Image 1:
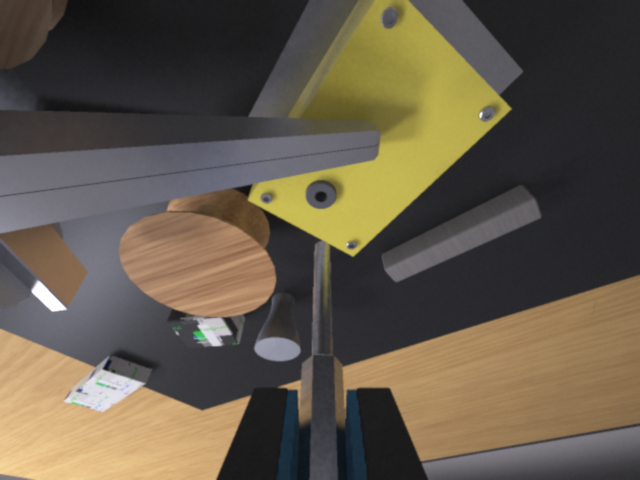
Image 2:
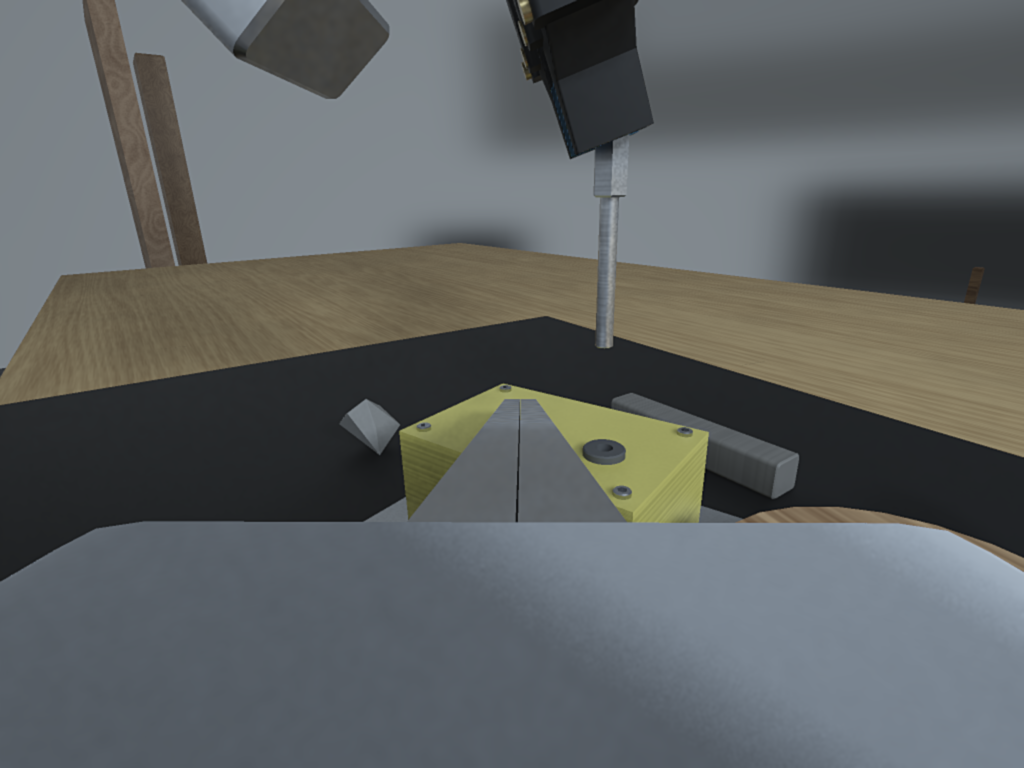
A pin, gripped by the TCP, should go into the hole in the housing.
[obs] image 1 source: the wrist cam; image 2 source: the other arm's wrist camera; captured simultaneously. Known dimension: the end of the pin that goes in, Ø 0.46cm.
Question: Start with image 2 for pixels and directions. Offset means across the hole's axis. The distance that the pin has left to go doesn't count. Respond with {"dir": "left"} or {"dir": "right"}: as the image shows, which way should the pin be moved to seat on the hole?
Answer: {"dir": "right"}

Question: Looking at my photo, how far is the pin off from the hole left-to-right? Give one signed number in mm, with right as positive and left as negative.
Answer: -1.1 mm
